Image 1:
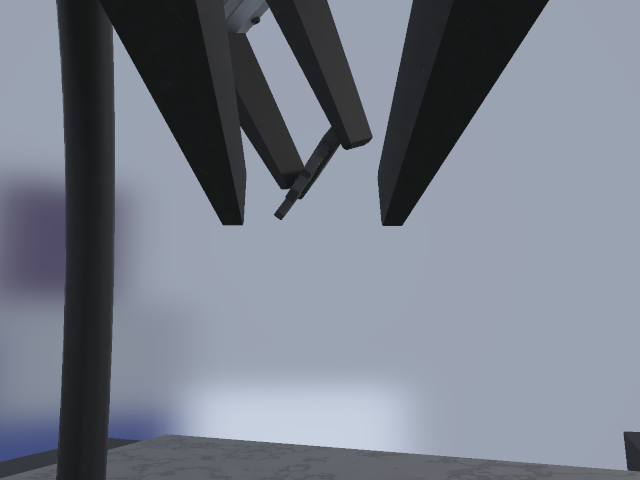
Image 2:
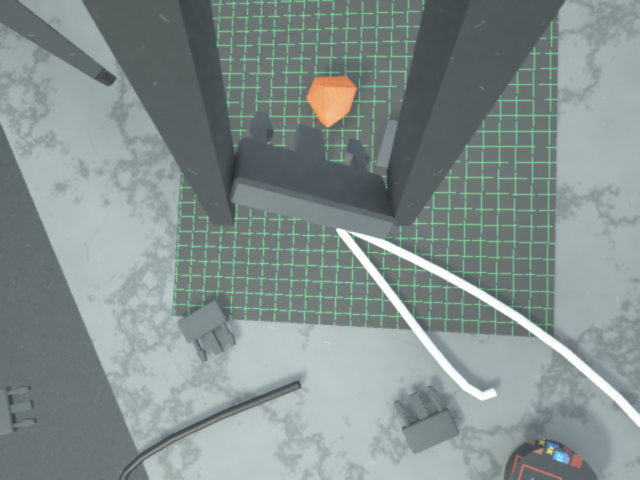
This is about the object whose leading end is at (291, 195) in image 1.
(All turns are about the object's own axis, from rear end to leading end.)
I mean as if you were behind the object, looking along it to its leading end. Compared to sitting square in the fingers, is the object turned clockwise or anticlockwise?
clockwise
